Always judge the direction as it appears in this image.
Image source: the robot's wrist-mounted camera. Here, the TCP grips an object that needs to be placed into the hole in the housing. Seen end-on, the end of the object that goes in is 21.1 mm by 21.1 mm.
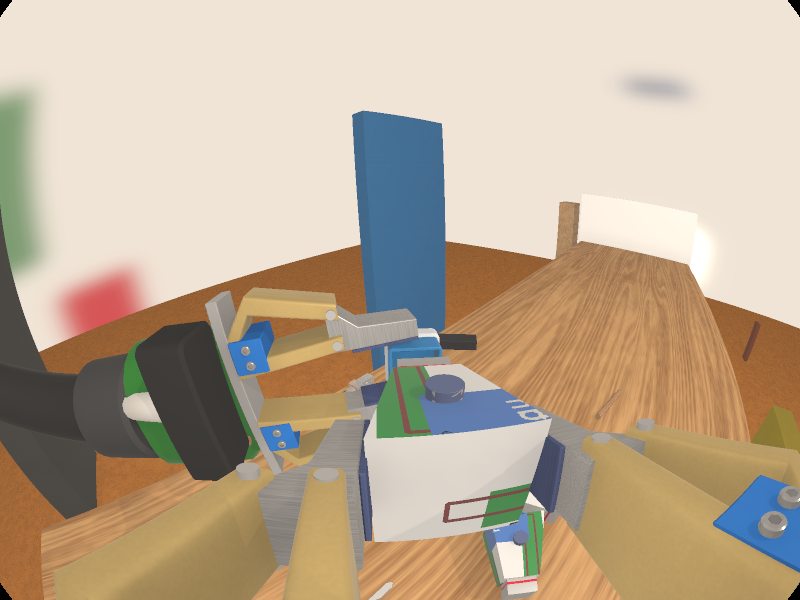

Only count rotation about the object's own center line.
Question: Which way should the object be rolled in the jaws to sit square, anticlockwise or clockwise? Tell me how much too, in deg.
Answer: 0°
